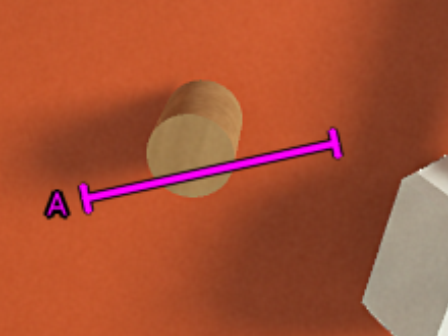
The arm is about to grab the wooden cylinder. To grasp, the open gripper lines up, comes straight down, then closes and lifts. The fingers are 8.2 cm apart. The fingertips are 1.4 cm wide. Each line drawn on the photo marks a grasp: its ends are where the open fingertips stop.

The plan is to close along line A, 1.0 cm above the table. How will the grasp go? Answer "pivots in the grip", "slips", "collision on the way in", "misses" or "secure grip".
secure grip
